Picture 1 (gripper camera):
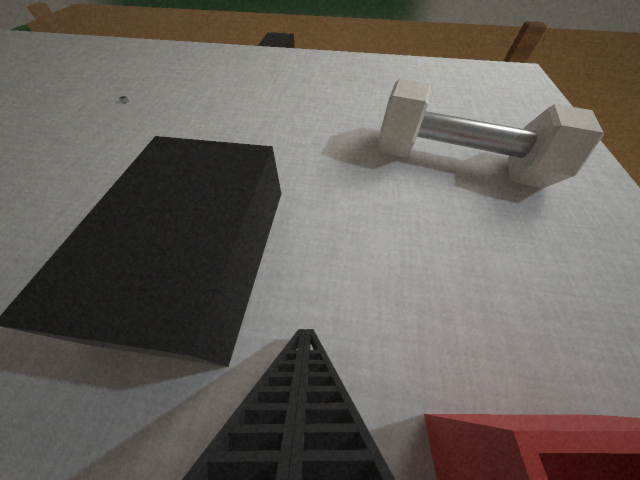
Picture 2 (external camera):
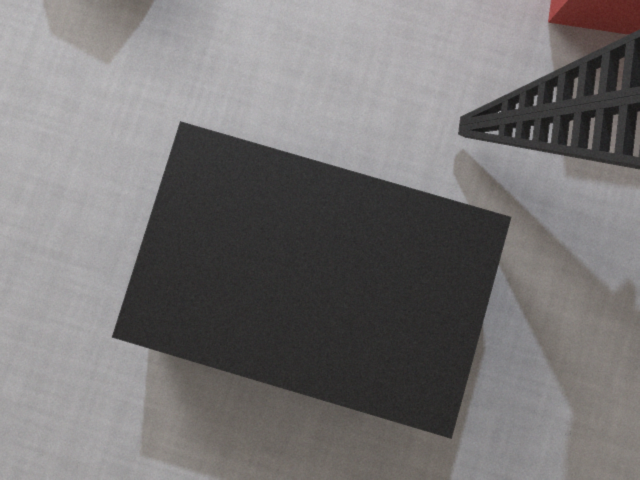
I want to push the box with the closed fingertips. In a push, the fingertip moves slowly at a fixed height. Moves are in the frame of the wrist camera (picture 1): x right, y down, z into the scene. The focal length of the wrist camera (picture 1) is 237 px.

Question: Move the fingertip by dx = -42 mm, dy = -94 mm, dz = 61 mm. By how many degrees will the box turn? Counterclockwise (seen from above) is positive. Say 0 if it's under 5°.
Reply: 11

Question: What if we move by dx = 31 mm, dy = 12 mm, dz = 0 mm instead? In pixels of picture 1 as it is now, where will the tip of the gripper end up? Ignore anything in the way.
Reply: (356, 352)
